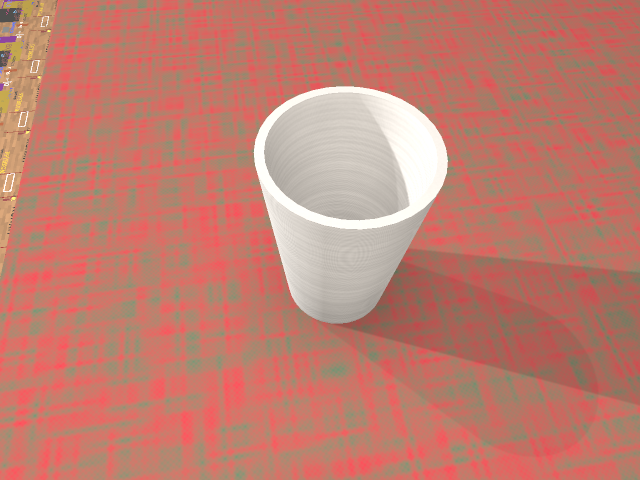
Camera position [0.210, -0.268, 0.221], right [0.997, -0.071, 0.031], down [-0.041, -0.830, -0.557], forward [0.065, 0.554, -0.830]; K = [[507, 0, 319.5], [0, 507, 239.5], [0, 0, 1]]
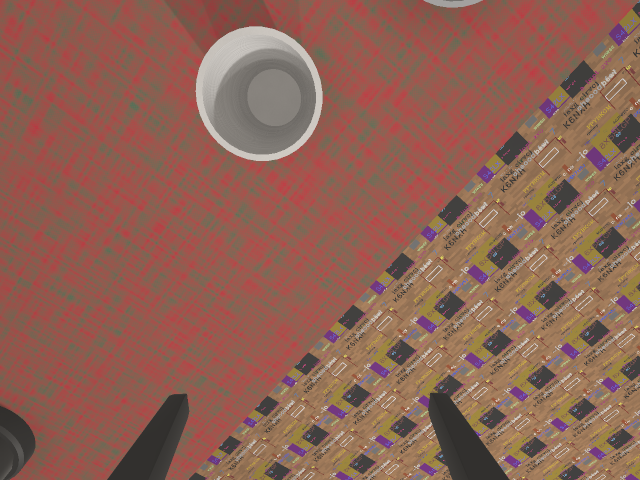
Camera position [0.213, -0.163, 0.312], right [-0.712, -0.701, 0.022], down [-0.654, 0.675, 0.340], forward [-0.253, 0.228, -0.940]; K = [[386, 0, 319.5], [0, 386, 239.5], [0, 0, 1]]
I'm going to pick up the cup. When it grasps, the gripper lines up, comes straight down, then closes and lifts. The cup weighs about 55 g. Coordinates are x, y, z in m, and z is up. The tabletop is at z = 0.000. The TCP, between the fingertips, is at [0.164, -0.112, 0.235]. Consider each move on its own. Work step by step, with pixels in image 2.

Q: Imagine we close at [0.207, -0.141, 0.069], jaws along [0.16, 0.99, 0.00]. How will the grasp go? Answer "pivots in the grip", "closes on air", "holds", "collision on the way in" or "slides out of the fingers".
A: Open fingertips: [253, 165] and [331, 105]
Their height above the table: 0.069 m
Way in: clear.
The fingers overlap it by 0.023 m from their tips.
They meet a corner or a slope.
That's too steep for friction to hold.
Answer: slides out of the fingers

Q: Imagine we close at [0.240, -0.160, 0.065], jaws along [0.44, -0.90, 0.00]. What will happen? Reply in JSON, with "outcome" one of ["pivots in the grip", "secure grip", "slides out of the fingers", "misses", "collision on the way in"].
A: Open fingertips: [260, 120] and [288, 14]
Their height above the table: 0.065 m
Way in: clear.
The fingers overlap it by 0.027 m from their tips.
Width at the pads: 0.004 m
Once gripped, the pads press on it head-on.
Weight: about 55 g
Center of mass: [268, 98], 0.030 m horizontally from the middle of where it's gripped
The pads can hold that.
Answer: {"outcome": "secure grip"}
